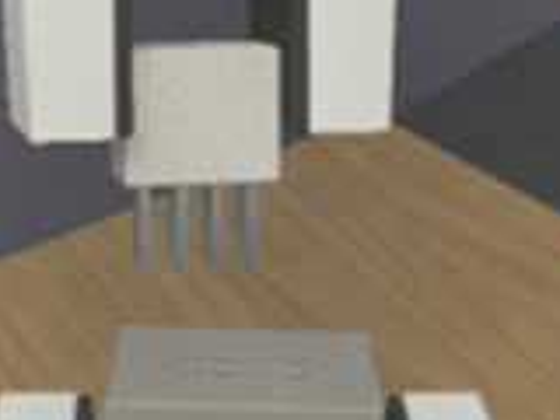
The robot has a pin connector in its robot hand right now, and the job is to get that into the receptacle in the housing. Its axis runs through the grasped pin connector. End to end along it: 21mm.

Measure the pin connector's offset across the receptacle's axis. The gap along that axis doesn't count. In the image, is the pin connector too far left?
Yes

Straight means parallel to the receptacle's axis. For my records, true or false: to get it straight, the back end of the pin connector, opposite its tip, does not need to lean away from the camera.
True

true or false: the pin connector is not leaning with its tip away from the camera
true
